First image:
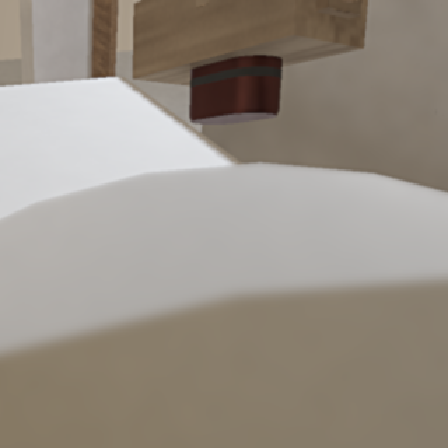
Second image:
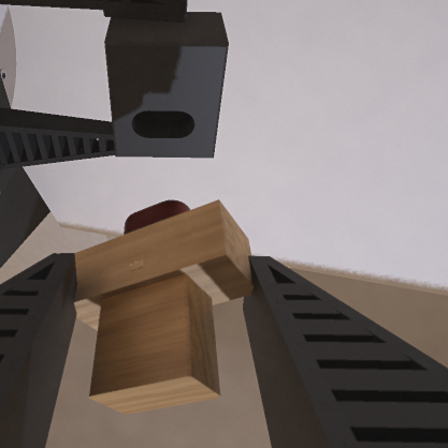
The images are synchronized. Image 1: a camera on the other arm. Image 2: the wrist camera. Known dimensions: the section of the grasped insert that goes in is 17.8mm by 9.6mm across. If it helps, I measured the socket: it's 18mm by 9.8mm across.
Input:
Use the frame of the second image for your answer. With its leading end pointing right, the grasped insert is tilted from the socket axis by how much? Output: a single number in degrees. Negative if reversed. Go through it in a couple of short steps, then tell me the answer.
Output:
Leading end at [157, 217]
30 mm back along its center line: [155, 339]
If it were straight, that would be at [155, 339]
The difference has a component of 0.5 px right
At about 5.2 px/mm, that's 0.5 / 5.2 = 0.1 mm
Its tail end leans asin(0.1 / 30) = 0° that way
Answer: 0
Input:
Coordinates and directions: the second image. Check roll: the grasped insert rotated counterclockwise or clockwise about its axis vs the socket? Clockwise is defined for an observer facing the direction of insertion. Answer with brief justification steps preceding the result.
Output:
Across its leading end, its midline runs from [130, 228] to [187, 206]
Matched to the socket, that would run from [124, 217] to [191, 217]
So it's rolled about 31° counterclockwise
Answer: Counterclockwise
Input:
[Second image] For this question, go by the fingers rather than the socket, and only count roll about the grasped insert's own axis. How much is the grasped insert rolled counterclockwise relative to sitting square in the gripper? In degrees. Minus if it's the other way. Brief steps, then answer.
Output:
Across its leading end, its midline runs from [130, 228] to [187, 206]
Square in the fingers, that would run from [124, 217] to [191, 217]
So it's rolled about 31° counterclockwise
Answer: 31
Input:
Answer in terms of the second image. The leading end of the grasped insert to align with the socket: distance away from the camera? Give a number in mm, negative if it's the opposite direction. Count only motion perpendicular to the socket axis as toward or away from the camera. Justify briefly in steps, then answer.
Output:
The second image: leading end at [157, 217], socket at [163, 124]
The first image: leading end at [232, 119], socket at [179, 274]
Let g be the gap along the axis, d the offset away from the second image's camera, and s the offset to the right in the second image
s ≈ -0.9 mm
In the second image it looks 22.9 mm out along the axis: 0.61 g + 0.79 d + 0.01 s = 22.9
In the first image it looks 27.1 mm out along the axis: 0.99 g + 0.02 d + 0.11 s = 27.1
Solving: g = 27.3 mm, d = 7.9 mm
Answer: -7.9
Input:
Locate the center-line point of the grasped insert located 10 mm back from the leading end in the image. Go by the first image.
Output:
[235, 57]
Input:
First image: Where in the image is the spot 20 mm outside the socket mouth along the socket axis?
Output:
[183, 162]
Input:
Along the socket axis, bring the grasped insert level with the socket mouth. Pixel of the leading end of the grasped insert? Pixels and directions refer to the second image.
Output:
[159, 146]
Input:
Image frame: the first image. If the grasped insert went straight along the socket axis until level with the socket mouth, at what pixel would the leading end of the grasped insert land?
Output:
[224, 275]
